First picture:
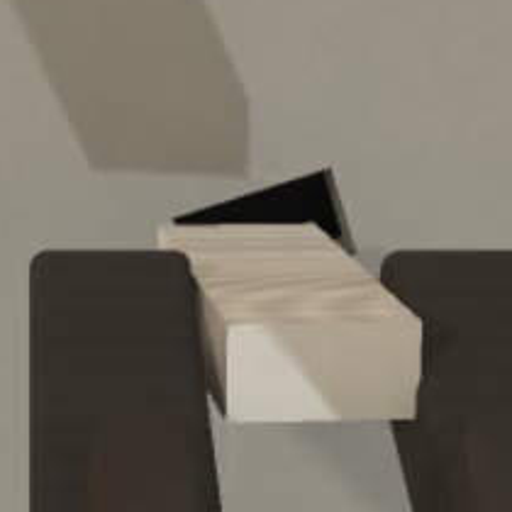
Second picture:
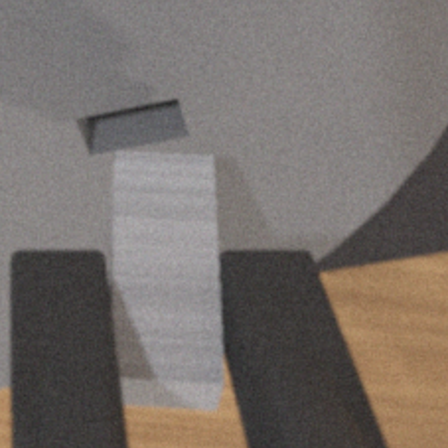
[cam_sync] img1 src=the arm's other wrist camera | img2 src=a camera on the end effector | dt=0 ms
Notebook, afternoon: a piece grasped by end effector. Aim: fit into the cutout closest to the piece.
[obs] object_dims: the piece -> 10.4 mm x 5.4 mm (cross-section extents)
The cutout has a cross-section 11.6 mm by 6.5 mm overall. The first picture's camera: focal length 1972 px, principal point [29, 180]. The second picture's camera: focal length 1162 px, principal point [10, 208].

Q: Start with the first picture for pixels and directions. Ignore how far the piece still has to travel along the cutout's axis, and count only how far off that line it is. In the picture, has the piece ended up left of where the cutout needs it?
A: Yes

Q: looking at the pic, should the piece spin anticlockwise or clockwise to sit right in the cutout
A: anticlockwise

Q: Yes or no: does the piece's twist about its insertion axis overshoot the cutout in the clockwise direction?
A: Yes

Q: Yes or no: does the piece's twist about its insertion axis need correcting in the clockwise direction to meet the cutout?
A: No

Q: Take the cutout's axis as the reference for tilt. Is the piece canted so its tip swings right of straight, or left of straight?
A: Left

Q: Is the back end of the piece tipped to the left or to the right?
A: right

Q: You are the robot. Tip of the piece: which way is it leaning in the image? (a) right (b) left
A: b
